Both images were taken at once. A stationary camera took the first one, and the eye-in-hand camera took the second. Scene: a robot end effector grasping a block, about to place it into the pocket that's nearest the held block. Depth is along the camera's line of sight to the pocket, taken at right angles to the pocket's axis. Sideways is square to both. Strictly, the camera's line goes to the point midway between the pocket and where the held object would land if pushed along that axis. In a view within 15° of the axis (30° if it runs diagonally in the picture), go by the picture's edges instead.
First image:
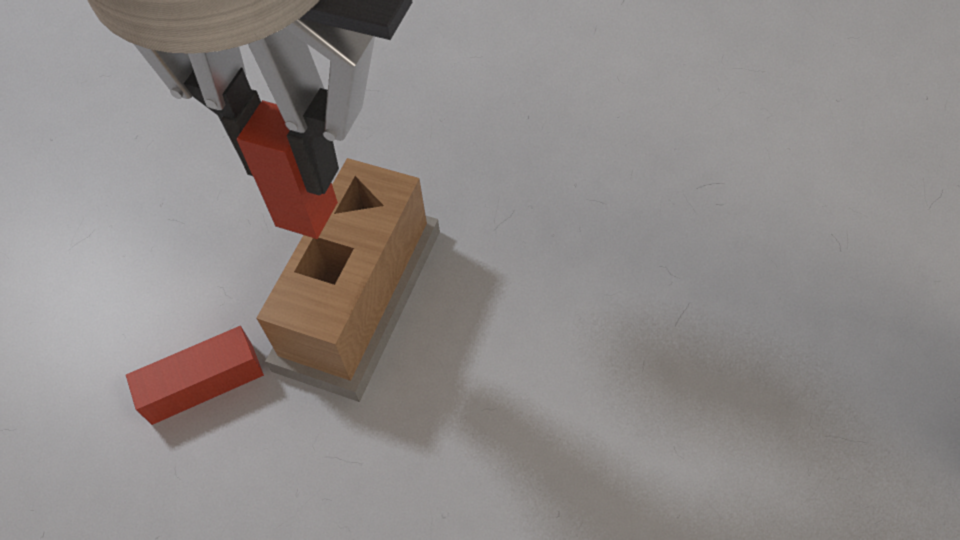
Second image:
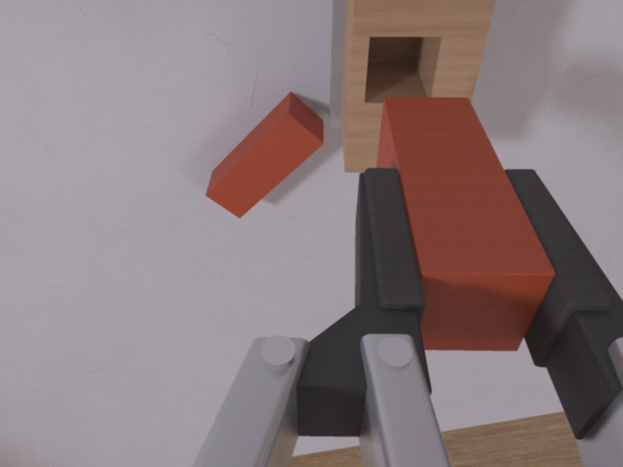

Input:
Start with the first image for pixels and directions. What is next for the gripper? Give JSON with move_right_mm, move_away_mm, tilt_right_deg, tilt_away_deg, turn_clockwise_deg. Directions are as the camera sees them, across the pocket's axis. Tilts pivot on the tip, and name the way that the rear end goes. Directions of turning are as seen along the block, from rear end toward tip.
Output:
{"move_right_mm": 0.1, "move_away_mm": 0.1, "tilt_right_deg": 0, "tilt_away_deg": 0, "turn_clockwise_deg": 0}
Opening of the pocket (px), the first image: [324, 260]
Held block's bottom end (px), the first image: [306, 214]
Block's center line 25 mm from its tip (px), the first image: [293, 180]
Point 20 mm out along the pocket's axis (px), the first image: [315, 237]
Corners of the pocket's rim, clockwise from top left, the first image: [313, 236], [354, 248], [334, 285], [293, 272]
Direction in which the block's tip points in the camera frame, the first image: [0.04, 0.52, 0.85]
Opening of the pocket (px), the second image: [401, 71]
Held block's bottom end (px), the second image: [419, 133]
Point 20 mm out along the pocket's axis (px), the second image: [409, 100]
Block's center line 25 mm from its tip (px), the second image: [436, 192]
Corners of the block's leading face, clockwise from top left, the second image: [383, 96], [468, 97], [451, 167], [376, 166]
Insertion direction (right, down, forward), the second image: [0.01, -0.67, 0.74]
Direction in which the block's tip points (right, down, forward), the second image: [0.01, -0.67, 0.74]
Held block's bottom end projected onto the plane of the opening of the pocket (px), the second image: [401, 72]
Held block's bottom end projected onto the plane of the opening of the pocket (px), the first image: [324, 260]
